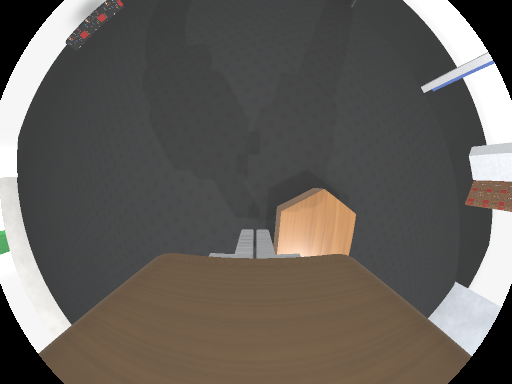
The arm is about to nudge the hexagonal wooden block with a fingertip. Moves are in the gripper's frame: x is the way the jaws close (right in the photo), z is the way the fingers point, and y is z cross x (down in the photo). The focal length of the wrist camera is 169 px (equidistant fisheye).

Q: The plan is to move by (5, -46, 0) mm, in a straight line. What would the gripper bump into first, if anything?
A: Nothing

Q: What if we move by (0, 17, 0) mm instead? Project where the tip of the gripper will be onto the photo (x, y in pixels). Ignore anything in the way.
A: (254, 251)

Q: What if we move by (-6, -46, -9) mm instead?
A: (247, 183)

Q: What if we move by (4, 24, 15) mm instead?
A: (259, 251)

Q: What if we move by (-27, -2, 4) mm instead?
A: (226, 229)

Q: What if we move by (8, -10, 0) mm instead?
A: (263, 223)
